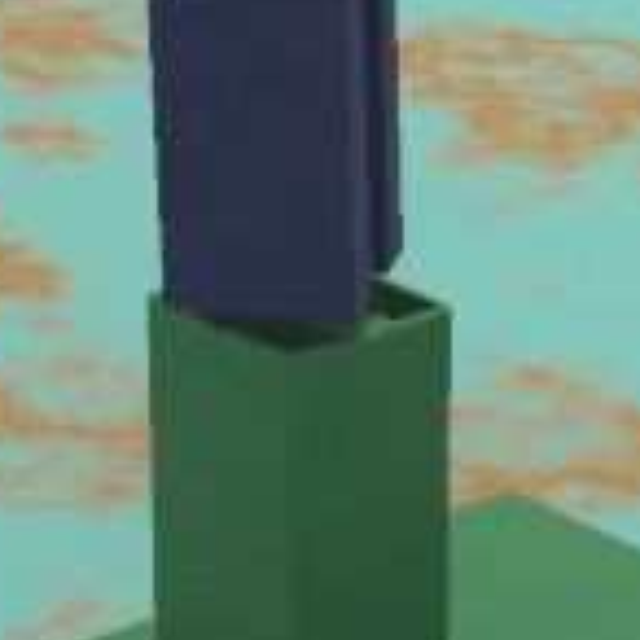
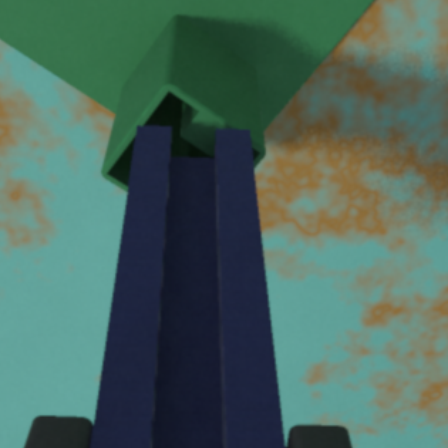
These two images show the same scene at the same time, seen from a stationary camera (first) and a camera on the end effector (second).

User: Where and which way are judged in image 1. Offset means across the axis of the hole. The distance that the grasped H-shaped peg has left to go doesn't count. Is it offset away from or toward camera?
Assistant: Toward
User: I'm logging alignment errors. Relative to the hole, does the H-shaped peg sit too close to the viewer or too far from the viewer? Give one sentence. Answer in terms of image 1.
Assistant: It sits too close to the viewer.
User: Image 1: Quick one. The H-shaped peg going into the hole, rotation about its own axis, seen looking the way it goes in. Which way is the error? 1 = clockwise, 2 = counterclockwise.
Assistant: 2
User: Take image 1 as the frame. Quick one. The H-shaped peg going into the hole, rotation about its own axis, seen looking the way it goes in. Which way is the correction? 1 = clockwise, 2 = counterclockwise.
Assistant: 1
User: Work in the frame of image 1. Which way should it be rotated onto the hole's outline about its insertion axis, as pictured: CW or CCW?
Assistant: CW
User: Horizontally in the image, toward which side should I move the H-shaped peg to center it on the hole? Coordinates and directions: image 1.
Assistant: The right.
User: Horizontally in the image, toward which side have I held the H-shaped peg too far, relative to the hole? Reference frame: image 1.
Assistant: The left.
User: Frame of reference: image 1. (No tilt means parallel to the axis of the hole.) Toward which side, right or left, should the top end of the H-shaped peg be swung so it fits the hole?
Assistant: right
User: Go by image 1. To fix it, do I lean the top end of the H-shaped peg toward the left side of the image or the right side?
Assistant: Right side
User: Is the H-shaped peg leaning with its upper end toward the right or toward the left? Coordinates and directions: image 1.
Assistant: Its upper end is leaning toward the left.
